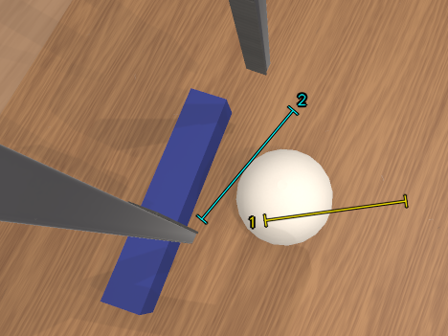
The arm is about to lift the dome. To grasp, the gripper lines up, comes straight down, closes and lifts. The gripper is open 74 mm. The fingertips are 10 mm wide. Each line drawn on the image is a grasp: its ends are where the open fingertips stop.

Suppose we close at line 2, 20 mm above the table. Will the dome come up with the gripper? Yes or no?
No
